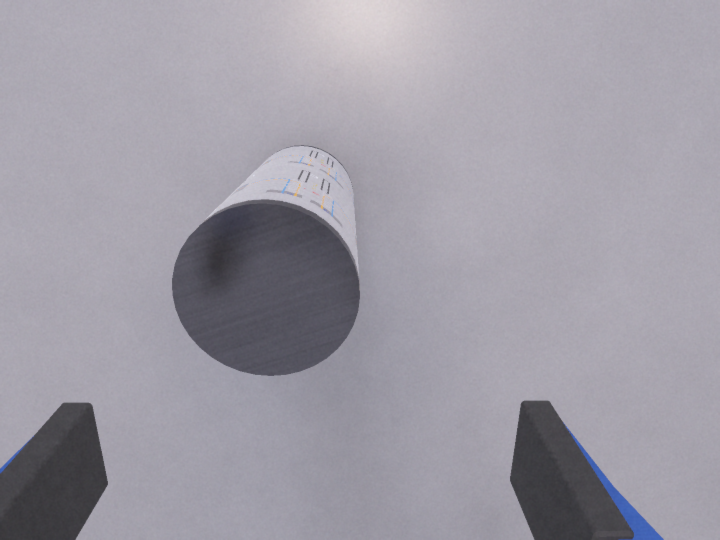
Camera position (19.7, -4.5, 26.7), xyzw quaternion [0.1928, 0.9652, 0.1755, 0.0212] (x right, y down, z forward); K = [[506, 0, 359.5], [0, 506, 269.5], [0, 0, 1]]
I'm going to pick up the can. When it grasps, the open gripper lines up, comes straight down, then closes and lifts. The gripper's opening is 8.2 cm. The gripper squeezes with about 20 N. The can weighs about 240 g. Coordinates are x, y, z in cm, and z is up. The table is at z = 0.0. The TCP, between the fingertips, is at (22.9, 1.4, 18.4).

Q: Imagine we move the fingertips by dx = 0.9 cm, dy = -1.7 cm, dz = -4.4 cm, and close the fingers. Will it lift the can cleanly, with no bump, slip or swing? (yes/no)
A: no

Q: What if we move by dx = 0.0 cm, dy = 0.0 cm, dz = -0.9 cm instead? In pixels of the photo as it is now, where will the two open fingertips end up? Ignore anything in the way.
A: (120, 415) and (500, 413)
